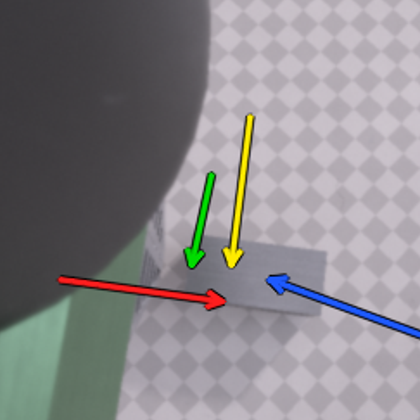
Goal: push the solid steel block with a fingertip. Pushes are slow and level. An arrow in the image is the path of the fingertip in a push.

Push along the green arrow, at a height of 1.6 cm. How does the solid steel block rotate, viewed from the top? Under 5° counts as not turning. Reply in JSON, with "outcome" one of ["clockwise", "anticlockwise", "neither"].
{"outcome": "anticlockwise"}
